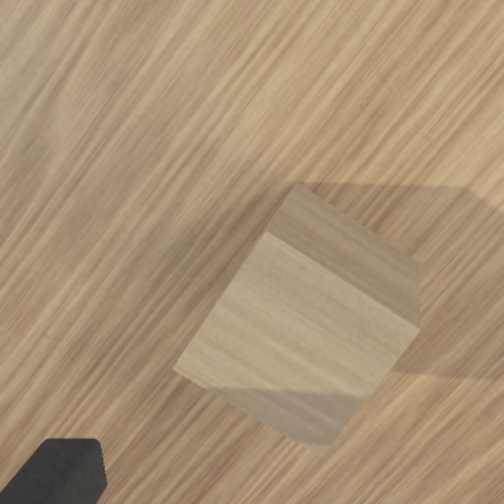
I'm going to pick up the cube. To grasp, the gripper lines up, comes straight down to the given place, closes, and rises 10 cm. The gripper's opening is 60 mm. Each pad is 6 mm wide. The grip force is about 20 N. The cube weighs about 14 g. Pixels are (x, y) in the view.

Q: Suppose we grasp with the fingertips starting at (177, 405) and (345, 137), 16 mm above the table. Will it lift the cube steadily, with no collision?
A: Yes.
